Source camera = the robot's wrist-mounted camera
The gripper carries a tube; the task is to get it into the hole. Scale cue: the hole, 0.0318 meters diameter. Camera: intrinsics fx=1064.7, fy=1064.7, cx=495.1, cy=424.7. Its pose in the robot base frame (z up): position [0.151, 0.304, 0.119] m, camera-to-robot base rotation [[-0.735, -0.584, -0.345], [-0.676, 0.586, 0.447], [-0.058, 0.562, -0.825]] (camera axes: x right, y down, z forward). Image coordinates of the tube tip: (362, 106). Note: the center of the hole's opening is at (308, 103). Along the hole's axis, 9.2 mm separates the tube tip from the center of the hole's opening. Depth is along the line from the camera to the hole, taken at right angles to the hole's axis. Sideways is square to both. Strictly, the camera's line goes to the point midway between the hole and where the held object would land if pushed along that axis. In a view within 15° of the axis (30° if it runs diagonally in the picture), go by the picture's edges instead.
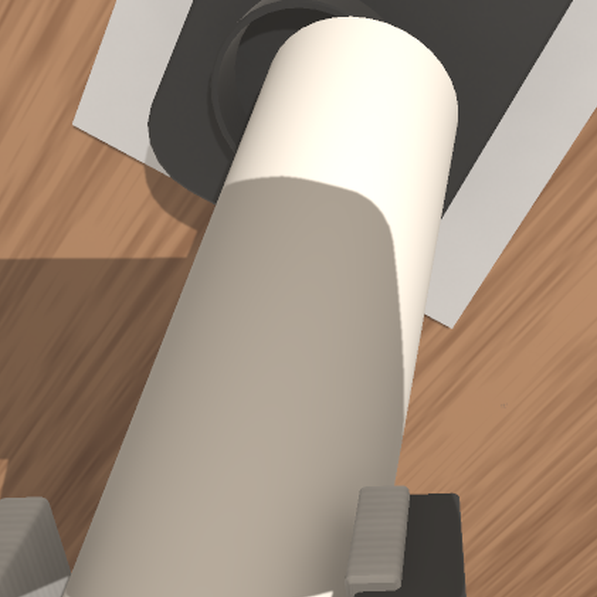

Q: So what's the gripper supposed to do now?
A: Tilt the tube's rear end 7° left and 14° to the near side, pivoting on its leading end. Shift the tube 7.8 mm left and 8.3 mm to the far side. Then slide it straight in.

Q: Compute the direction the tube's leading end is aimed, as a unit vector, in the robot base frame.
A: [0.17, -0.21, -0.96]

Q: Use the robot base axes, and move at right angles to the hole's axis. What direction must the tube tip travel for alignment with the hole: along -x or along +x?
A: +x

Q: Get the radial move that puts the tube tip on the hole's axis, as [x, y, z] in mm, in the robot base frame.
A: [6.4, 9.5, 0.0]

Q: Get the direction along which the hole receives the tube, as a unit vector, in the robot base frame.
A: [0.00, 0.00, -1.00]

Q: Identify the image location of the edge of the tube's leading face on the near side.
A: (410, 34)

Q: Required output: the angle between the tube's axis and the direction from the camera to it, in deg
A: 35°

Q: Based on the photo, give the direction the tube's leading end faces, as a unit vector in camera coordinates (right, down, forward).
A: [0.08, -0.76, 0.64]

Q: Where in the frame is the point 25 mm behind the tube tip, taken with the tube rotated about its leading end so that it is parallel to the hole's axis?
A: (335, 160)

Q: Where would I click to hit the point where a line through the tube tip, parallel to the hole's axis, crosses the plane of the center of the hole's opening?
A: (371, 89)

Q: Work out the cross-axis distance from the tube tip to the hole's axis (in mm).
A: 11.5 mm
